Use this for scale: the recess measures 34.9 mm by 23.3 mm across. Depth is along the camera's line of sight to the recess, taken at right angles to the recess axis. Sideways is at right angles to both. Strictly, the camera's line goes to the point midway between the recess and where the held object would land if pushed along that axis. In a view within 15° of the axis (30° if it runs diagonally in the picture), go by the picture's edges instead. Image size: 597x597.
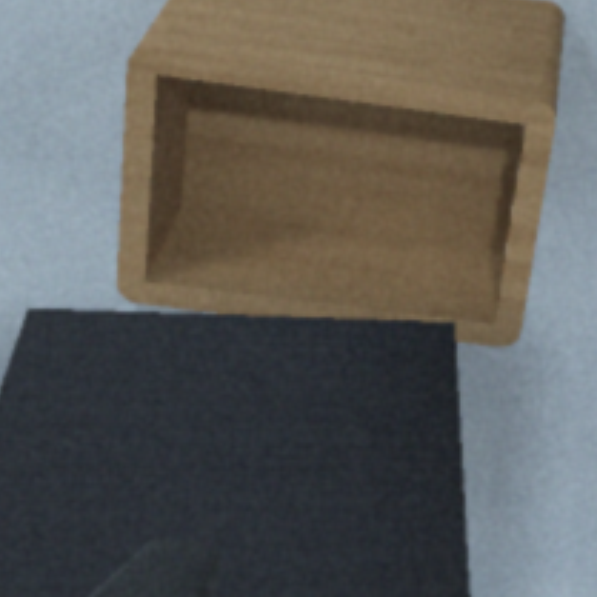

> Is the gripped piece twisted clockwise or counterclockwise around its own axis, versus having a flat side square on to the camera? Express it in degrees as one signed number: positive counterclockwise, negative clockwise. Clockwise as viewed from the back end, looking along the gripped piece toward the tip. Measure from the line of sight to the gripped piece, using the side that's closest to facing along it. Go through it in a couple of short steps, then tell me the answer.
Across its tip, its midline runs from (39, 407) to (430, 414)
Square to the camera, that would run from (39, 401) to (429, 420)
So it's rolled about 2° counterclockwise
Final answer: +2
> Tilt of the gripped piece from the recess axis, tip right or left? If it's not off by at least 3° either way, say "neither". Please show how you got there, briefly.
Tip at (240, 411)
10 mm back along its center line: (227, 505)
If it were straight, that would be at (207, 503)
The difference has a component of 19.7 px right
At about 13.97 px/mm, that's 19.7 / 13.97 = 1.4 mm
Its back end leans asin(1.4 / 10) = 8° that way, so its tip points left
Final answer: left
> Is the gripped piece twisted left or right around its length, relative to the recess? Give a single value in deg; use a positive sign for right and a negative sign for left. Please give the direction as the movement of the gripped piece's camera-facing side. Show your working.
Across its tip, its midline runs from (39, 407) to (430, 414)
Matched to the recess, that would run from (39, 407) to (430, 414)
So it's rolled about 0°
Final answer: 0
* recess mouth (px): (332, 204)
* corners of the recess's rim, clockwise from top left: (156, 74), (526, 124), (495, 324), (144, 281)
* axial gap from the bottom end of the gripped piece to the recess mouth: 30.5 mm
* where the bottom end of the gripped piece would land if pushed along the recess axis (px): (314, 201)
